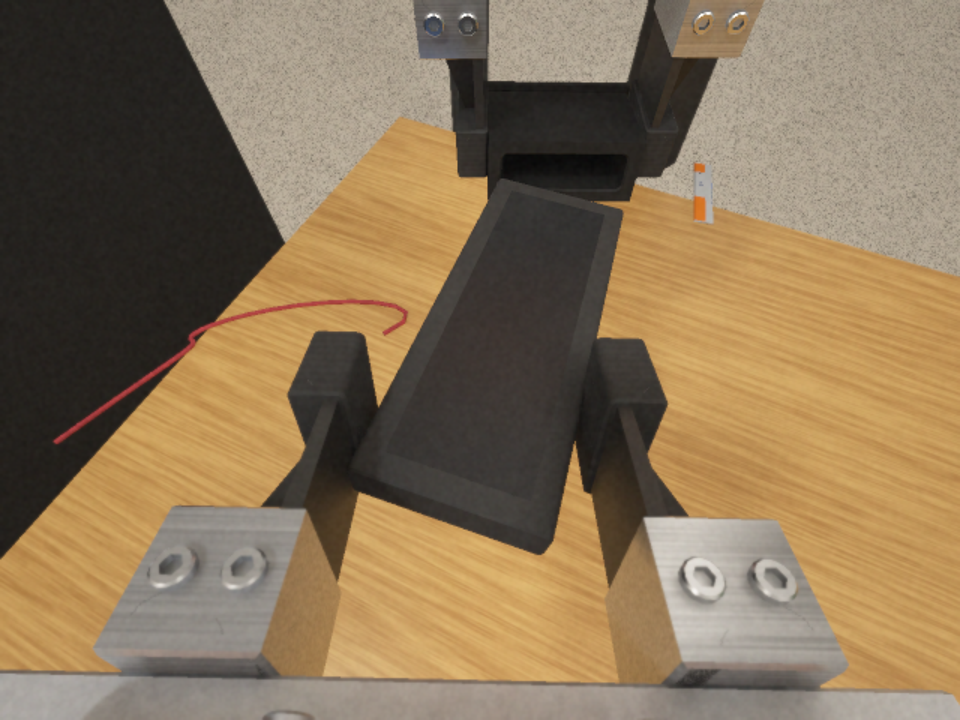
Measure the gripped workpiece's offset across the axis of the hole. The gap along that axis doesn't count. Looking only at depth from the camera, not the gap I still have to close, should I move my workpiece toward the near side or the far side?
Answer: Toward the near side.

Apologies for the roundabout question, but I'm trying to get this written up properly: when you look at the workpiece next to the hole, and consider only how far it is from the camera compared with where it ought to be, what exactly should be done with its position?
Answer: Move it closer to the camera

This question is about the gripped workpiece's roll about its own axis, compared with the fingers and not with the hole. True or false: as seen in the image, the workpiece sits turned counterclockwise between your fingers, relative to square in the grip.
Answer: False

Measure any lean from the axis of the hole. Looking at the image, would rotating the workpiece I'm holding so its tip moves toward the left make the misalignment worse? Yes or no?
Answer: No

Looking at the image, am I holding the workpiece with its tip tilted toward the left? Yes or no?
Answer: No

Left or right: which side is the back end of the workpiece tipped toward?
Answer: Left

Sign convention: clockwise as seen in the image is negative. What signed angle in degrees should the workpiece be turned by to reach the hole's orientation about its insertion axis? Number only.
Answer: 5

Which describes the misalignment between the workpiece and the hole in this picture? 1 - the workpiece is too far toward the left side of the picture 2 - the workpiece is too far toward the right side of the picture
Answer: 1
